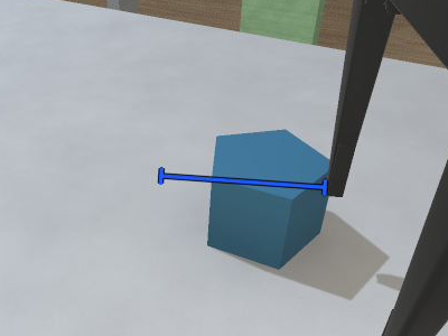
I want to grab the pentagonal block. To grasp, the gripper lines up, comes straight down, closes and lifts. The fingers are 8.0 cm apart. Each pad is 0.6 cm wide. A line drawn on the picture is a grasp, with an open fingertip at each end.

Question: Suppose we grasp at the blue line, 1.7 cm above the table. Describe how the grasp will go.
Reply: It's held firmly, and lifts cleanly.
